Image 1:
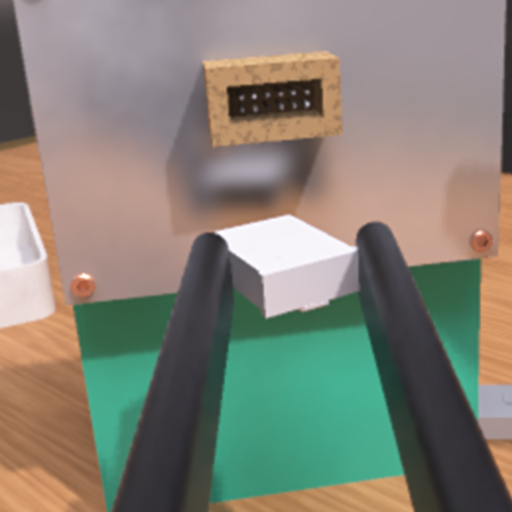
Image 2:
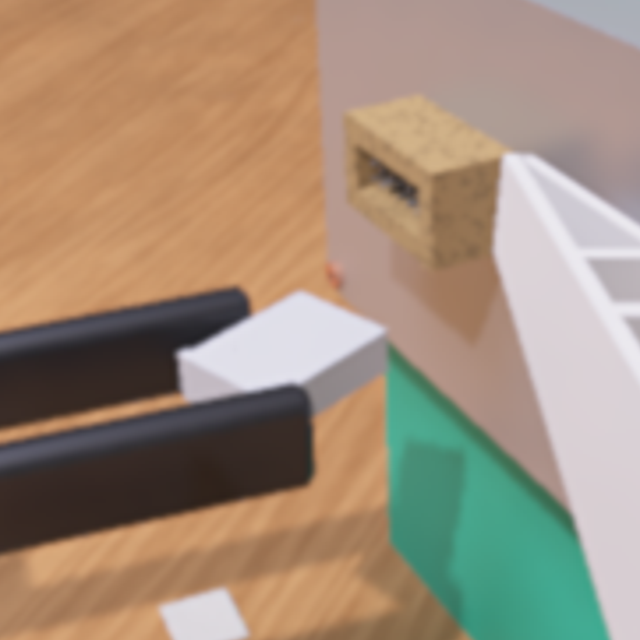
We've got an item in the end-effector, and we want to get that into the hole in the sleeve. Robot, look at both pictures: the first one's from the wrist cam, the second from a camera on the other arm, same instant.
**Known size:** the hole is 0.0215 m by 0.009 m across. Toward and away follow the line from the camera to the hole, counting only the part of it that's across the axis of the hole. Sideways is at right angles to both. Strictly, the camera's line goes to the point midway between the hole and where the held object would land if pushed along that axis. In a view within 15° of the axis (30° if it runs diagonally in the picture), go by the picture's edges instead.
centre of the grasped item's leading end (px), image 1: [250, 241]
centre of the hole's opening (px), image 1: [275, 102]
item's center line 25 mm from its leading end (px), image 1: [303, 275]
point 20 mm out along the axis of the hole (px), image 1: [288, 118]
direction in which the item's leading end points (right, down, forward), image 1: [-0.48, -0.27, 0.84]
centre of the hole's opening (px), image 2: [386, 189]
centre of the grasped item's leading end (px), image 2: [344, 329]
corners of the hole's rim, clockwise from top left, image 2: [355, 142], [418, 188], [419, 238], [356, 189]
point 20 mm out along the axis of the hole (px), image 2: [277, 216]
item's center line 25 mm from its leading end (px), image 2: [244, 388]
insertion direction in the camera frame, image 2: [0.92, -0.23, 0.31]
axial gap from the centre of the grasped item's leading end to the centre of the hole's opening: 5 mm
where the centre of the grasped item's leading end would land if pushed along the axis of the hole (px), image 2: [366, 323]
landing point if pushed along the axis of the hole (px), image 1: [248, 235]
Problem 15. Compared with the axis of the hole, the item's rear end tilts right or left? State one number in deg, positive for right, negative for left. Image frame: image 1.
18.7
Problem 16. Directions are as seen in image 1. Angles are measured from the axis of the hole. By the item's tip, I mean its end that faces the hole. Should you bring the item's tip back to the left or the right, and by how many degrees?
The right, 18.7°
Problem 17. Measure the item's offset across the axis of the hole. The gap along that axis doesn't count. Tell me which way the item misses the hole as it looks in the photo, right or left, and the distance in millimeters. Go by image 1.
Left, 19 millimeters
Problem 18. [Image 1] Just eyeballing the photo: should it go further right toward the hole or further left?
It should go further right.
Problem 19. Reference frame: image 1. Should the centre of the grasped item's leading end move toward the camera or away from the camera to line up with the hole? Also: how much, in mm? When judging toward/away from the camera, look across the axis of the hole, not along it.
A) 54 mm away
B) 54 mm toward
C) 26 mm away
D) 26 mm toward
D
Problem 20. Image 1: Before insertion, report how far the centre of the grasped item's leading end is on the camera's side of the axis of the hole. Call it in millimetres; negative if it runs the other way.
-26
